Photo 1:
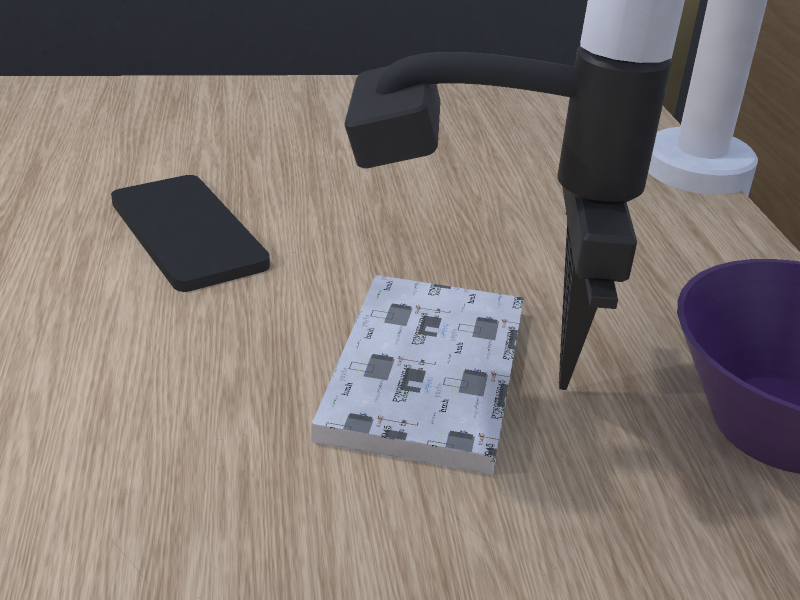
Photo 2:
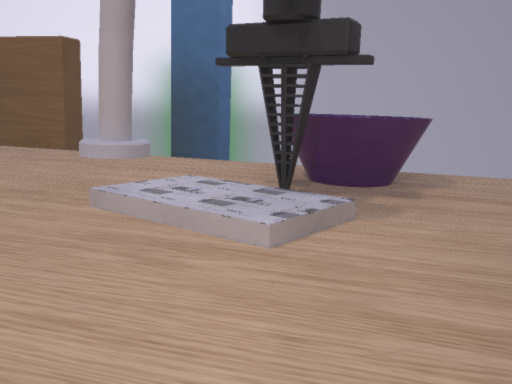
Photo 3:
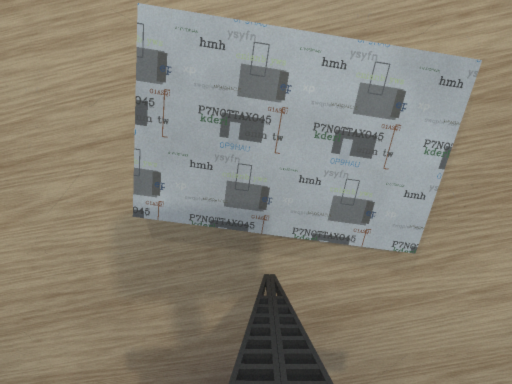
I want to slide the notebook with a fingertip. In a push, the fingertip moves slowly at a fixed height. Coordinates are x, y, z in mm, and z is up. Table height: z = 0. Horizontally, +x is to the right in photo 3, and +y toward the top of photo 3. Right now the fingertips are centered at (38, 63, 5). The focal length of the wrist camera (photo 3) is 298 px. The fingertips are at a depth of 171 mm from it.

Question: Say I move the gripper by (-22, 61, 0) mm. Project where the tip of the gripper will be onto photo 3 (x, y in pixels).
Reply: (228, 174)

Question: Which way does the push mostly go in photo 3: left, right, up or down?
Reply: up

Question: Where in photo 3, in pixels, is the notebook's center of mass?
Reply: (292, 142)

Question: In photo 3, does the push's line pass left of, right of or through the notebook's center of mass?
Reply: Left of it

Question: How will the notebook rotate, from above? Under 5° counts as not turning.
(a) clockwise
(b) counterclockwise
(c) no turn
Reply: a
